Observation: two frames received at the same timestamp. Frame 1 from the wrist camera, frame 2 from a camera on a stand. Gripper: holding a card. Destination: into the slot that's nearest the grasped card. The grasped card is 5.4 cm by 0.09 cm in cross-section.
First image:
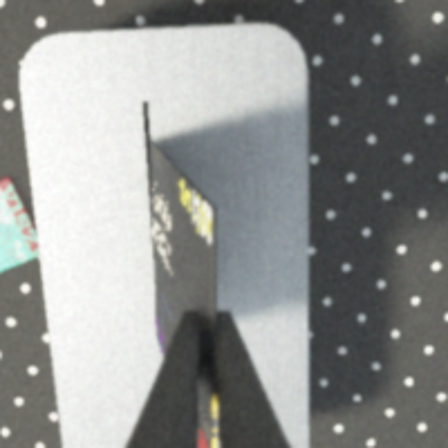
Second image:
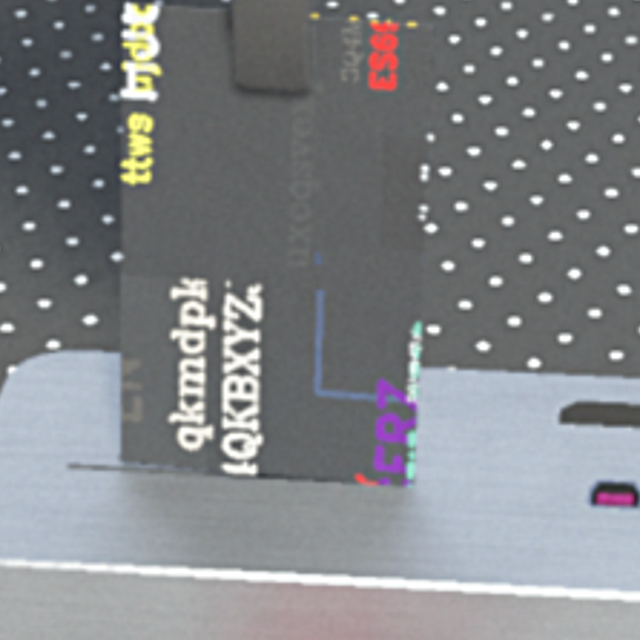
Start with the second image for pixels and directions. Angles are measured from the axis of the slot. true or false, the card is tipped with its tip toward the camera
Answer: true
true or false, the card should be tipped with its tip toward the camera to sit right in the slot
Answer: false
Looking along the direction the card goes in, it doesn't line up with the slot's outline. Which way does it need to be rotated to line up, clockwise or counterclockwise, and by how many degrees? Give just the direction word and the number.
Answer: counterclockwise 2
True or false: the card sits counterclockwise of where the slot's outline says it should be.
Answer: False.
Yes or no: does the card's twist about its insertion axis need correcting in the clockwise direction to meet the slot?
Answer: No
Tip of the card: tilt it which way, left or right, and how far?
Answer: 3° to the right
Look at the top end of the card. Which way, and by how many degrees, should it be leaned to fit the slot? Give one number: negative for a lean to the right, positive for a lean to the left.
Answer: +3°
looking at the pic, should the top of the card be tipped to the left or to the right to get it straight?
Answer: left
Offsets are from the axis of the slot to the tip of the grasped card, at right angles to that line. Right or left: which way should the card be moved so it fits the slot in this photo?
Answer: left
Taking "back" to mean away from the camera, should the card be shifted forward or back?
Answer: back
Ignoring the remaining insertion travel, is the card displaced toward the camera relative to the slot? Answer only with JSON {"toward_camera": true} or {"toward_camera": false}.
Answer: {"toward_camera": true}
